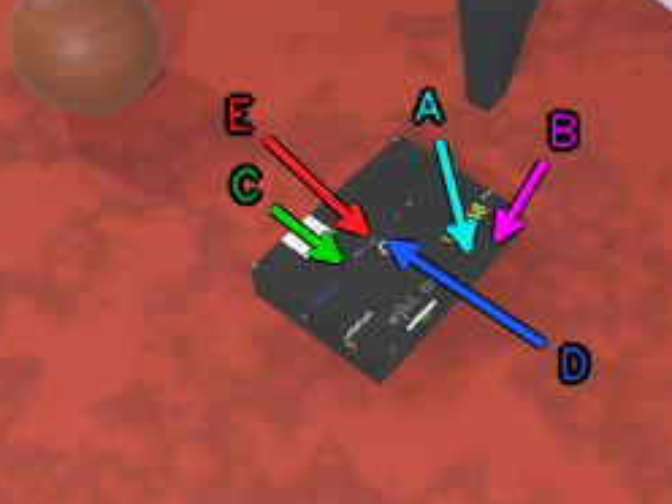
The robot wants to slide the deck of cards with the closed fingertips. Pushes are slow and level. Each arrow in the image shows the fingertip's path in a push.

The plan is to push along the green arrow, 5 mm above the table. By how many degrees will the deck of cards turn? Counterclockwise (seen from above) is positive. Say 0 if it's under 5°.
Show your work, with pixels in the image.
The push goes from [274, 209] to [336, 258].
In the image, it goes mostly right.
The center of mass is at [390, 251]. Projected to the push's height, it's at [390, 256].
The push's line passes below the center of mass.
Pushing right, below the center of mass, turns it counterclockwise.
Answer: 10
